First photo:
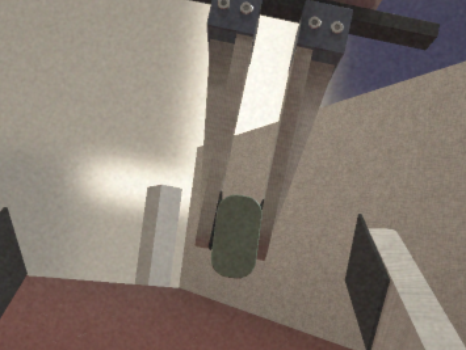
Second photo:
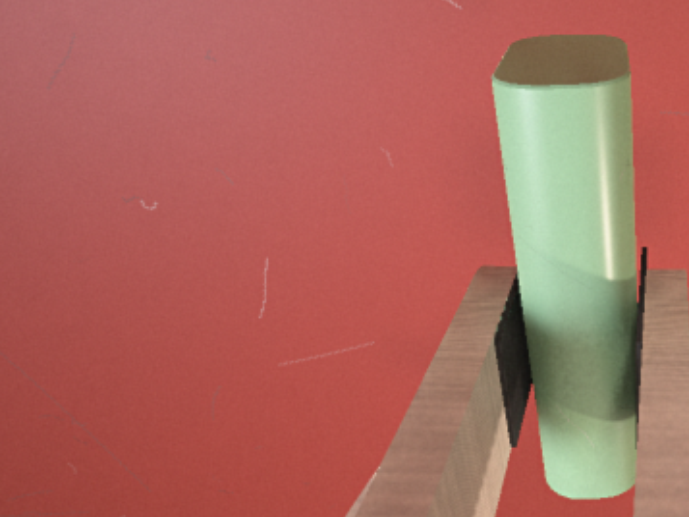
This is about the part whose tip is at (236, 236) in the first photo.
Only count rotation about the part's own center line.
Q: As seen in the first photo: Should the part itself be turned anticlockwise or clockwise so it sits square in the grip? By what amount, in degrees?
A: clockwise, 4 deg
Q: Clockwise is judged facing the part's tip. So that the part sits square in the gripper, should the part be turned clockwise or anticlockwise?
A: clockwise
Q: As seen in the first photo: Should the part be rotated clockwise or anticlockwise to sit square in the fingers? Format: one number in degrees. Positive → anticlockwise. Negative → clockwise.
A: -4
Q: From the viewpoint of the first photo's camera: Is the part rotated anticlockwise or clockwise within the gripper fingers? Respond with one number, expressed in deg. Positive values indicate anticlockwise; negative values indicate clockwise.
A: 4
